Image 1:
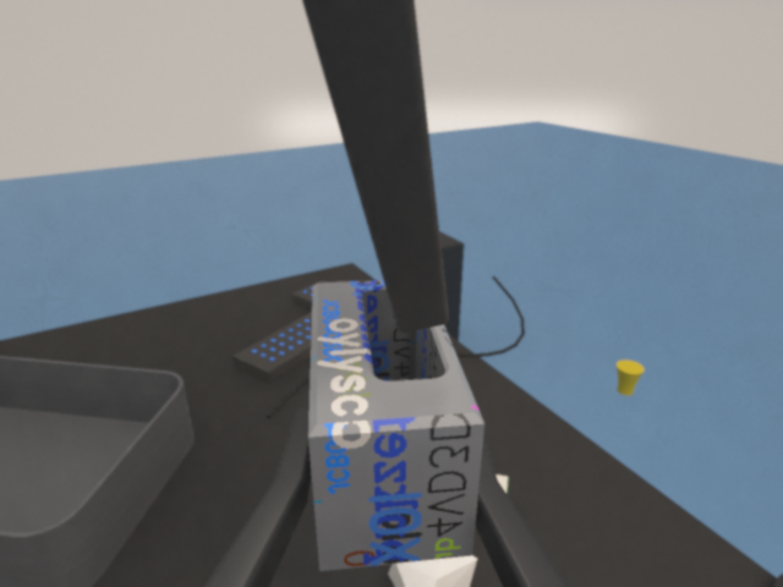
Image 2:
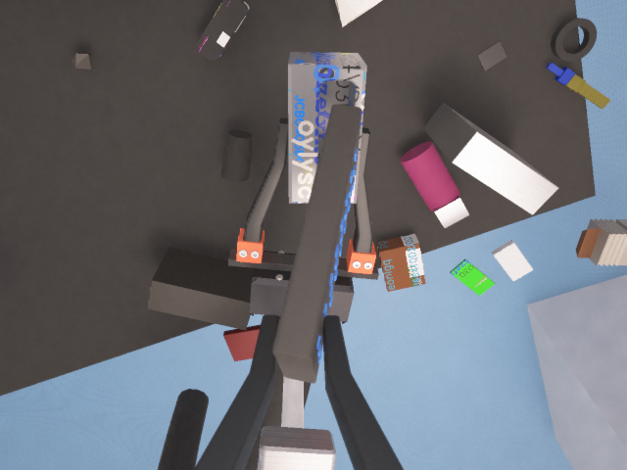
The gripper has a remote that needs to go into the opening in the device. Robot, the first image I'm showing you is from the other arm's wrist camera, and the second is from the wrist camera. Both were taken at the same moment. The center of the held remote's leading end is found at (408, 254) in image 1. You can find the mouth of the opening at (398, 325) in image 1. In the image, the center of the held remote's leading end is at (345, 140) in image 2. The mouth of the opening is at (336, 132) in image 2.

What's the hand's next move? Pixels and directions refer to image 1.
Tilt the remote's back end 7° to the right and 33° further from the camera, pivoting on its leading end. Move the remote 2.6 mm to the left and 2.9 mm nearer to the camera. Then slide it straight in.

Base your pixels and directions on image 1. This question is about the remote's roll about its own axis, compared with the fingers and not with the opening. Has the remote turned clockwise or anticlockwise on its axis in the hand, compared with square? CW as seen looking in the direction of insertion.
Anticlockwise
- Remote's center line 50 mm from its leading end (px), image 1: (380, 115)
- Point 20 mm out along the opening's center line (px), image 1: (398, 262)
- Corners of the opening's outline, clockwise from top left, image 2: (320, 80), (357, 81), (350, 178), (317, 178)
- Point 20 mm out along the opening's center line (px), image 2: (338, 144)
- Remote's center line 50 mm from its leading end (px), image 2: (326, 229)
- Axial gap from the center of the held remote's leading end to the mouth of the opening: 21.0 mm
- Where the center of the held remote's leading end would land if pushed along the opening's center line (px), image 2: (341, 127)
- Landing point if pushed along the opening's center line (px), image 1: (407, 320)
